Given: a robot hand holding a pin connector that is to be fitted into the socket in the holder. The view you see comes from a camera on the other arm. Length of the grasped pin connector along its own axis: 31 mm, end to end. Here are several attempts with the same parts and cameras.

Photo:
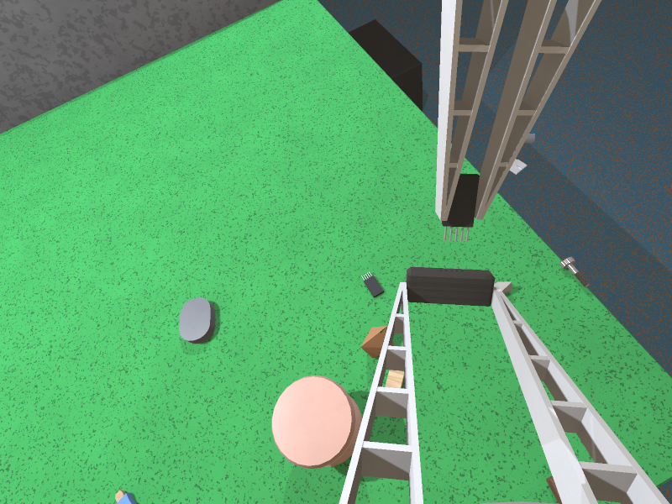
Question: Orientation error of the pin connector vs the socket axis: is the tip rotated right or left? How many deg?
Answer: 0 degrees

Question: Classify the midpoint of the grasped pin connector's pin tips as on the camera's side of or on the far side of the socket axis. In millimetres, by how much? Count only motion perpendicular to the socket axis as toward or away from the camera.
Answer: 0 mm

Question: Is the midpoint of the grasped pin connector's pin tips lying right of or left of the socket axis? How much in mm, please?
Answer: 0 mm

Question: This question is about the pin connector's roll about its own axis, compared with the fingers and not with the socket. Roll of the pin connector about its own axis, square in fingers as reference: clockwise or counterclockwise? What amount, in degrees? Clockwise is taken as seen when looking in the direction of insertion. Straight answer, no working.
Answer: 13 degrees clockwise
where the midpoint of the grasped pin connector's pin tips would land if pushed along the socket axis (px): [452, 270]
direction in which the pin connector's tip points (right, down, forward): [0.00, 0.94, 0.34]

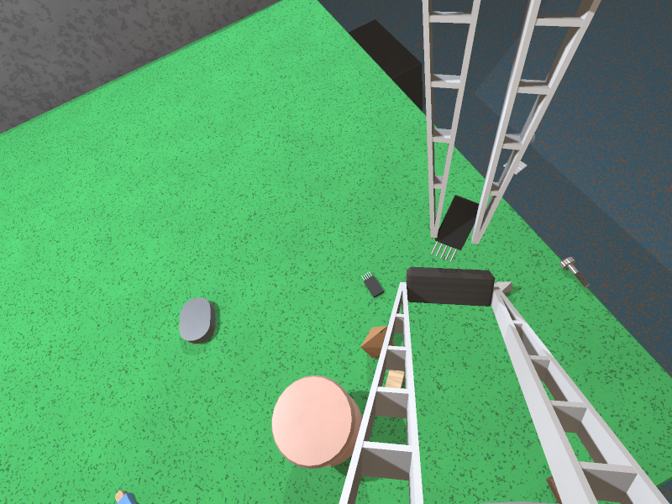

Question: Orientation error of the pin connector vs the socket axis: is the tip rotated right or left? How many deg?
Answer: 19 degrees left

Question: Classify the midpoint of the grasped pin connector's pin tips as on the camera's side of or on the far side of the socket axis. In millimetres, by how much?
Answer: 7 mm to the far side

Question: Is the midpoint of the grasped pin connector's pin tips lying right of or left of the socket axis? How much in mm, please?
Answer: 6 mm left

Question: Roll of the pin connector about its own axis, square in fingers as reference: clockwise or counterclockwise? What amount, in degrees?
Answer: 8 degrees counterclockwise
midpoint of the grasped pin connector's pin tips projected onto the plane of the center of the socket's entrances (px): [440, 264]
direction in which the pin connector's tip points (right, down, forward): [-0.33, 0.88, 0.34]
